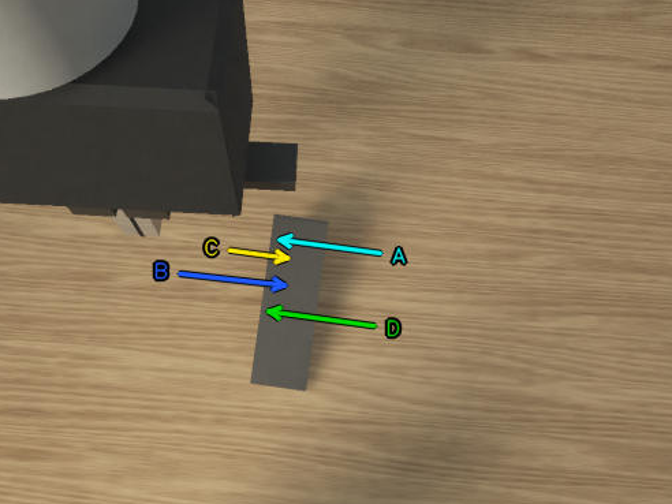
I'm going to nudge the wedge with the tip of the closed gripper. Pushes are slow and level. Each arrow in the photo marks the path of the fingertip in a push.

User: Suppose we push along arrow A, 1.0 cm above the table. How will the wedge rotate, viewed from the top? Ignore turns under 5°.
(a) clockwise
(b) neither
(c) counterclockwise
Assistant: c
